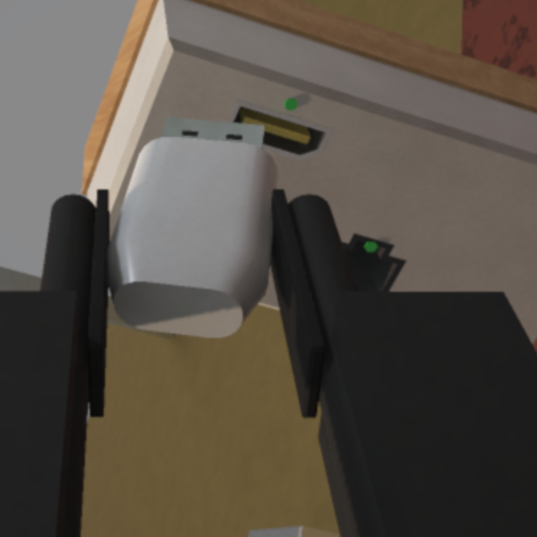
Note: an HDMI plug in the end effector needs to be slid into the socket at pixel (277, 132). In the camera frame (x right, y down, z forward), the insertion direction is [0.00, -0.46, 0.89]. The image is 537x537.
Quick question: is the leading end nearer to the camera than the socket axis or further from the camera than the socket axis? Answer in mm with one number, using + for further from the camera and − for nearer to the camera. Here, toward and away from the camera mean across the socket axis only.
-8.2
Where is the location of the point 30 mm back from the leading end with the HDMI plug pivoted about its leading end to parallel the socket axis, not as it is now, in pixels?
(238, 251)
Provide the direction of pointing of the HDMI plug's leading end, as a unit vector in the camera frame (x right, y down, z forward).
[0.19, -0.50, 0.84]
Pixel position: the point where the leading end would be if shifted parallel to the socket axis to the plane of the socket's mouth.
(208, 102)
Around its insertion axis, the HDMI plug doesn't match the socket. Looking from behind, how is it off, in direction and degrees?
Counter-clockwise by 19°
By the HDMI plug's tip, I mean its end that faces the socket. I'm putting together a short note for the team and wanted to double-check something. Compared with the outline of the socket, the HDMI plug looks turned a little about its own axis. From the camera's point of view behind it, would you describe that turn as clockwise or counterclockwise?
Counterclockwise
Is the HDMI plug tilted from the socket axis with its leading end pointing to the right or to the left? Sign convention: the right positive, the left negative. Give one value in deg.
+12
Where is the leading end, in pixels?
(214, 133)
